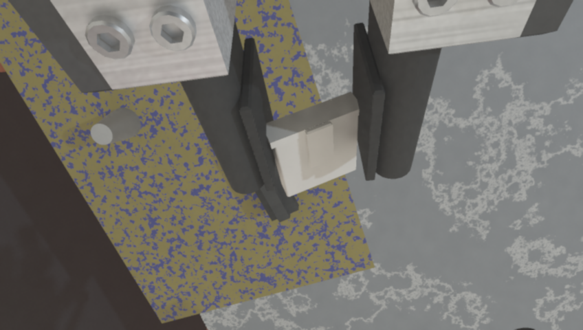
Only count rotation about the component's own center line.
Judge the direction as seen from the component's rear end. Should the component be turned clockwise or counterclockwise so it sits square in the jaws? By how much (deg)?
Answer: Clockwise, 19°
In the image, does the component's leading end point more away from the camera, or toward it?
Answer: Away
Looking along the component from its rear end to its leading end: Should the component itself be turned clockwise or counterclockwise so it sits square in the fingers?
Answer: Clockwise
